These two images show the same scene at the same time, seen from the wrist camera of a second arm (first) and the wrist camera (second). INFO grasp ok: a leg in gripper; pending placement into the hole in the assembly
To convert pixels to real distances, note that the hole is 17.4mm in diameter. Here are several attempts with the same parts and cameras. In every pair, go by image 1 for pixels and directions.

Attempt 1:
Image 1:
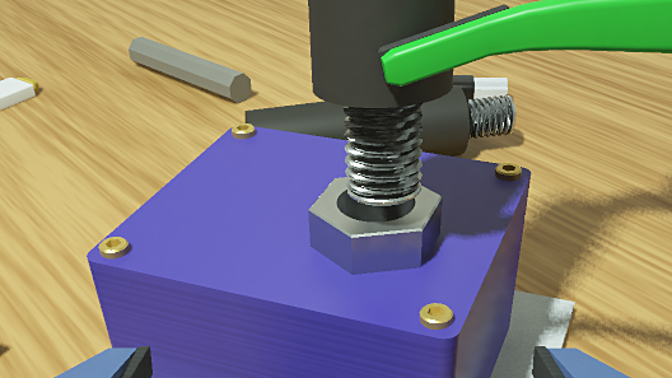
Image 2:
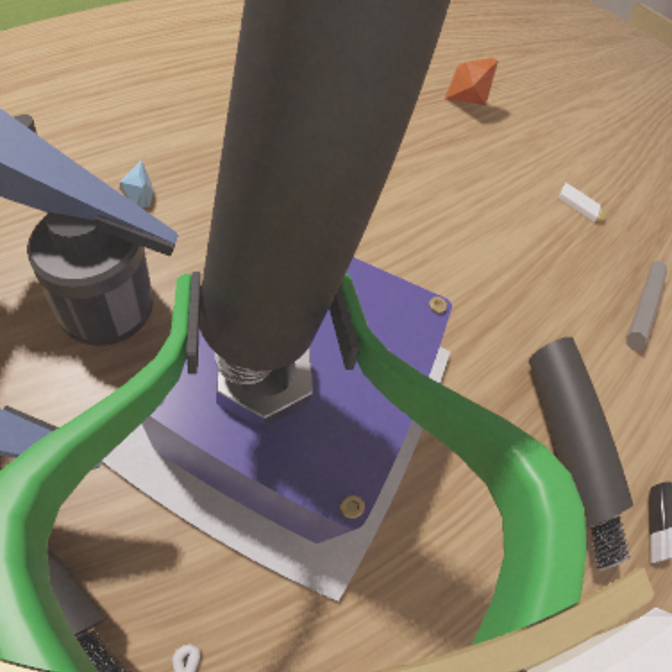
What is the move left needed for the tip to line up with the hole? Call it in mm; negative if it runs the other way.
2
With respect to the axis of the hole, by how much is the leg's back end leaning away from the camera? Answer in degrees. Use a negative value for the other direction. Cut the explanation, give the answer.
6
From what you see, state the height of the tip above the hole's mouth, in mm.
6 mm

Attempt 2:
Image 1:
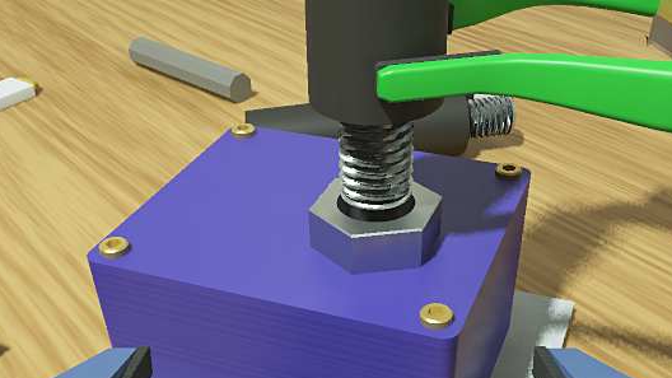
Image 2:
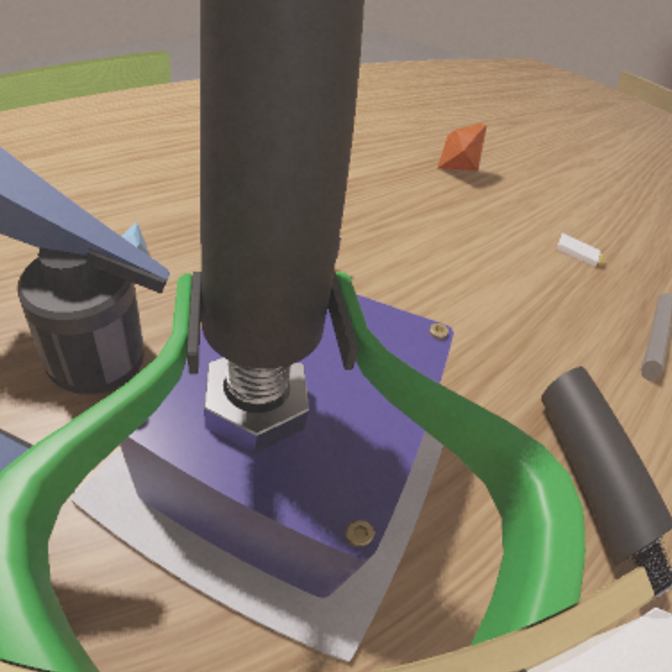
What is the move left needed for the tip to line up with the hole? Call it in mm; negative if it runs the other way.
0
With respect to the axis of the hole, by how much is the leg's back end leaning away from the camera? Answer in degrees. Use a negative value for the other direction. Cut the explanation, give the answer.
0
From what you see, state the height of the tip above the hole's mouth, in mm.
2 mm

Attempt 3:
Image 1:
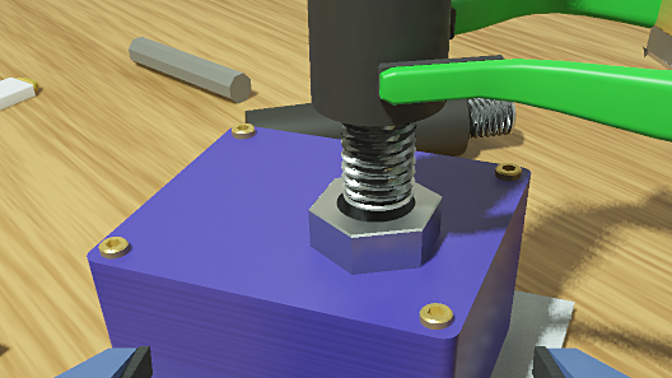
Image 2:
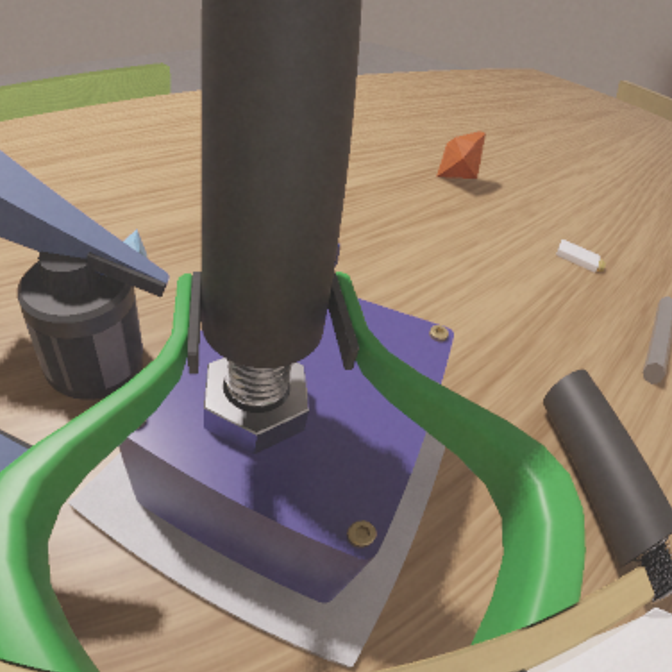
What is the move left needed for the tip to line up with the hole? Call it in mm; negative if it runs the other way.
0
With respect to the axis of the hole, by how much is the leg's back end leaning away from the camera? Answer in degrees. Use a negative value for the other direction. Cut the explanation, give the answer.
0
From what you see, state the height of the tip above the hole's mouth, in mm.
2 mm

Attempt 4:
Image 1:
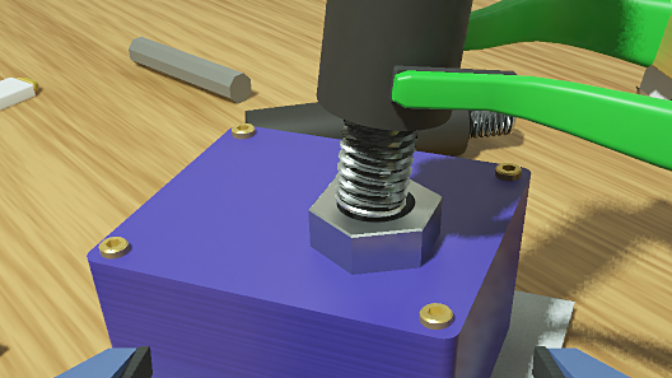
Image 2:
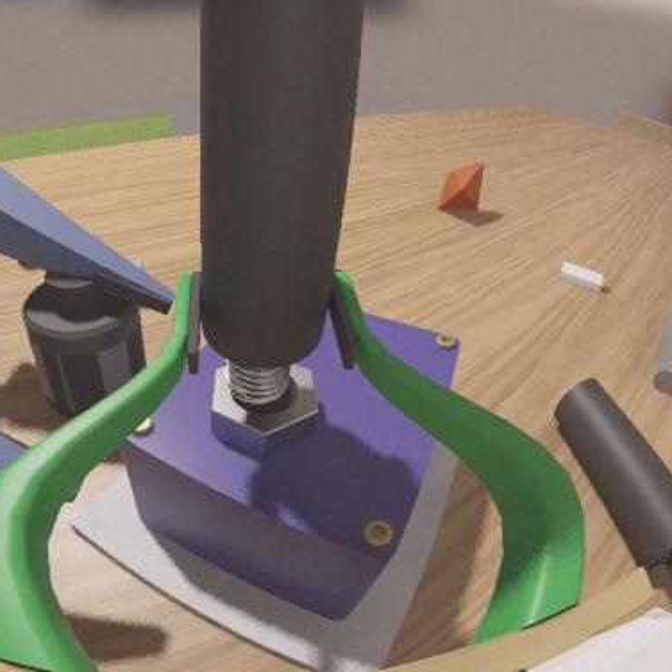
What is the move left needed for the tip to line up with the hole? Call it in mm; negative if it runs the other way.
-1
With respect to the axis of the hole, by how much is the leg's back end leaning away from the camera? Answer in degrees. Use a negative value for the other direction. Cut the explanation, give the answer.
2
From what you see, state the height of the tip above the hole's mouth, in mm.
1 mm

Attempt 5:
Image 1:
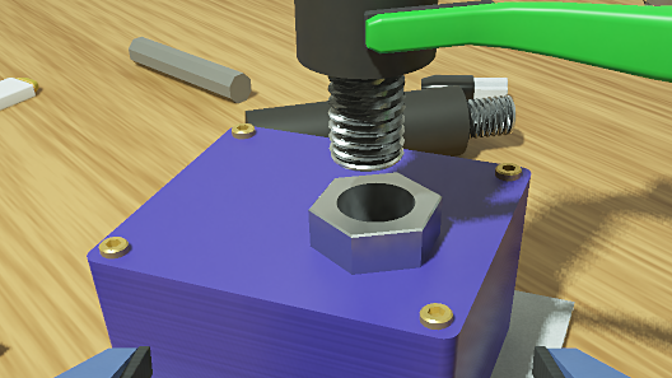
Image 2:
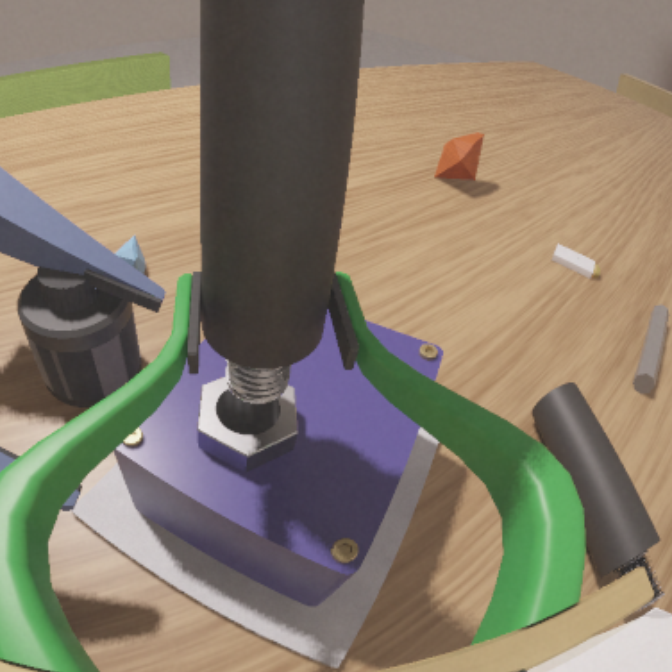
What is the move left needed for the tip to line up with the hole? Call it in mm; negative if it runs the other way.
-2
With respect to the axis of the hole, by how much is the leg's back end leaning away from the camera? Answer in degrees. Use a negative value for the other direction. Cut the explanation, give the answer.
0
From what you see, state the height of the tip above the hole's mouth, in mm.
10 mm

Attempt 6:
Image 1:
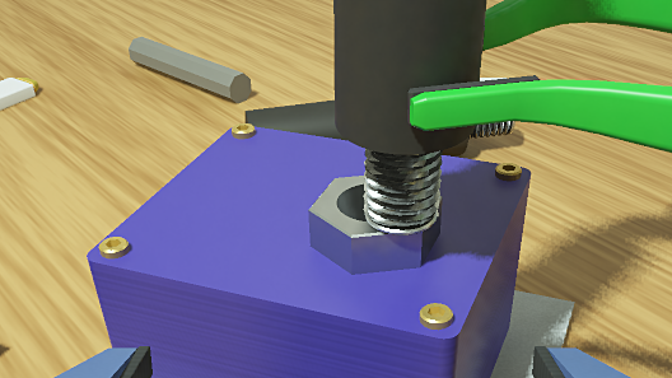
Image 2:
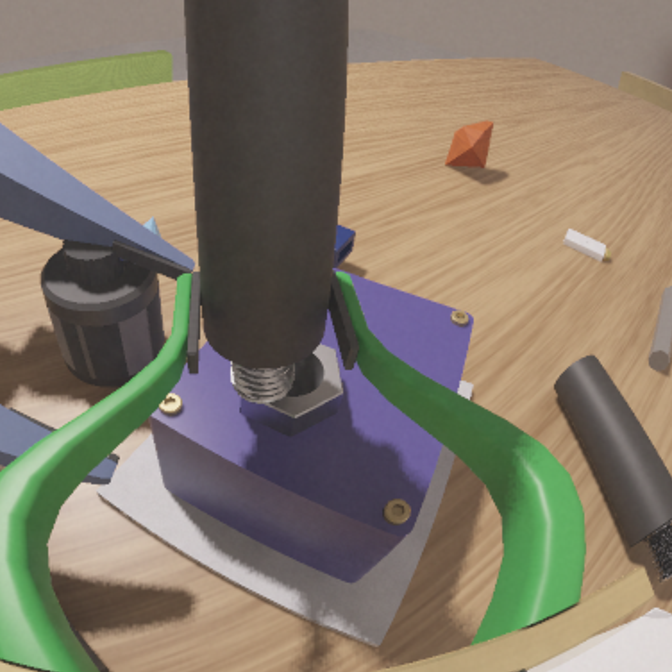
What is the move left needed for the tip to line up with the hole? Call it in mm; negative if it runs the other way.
5
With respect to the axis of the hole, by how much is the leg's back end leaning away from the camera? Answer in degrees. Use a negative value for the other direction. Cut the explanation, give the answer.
-2
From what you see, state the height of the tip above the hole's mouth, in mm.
0 mm
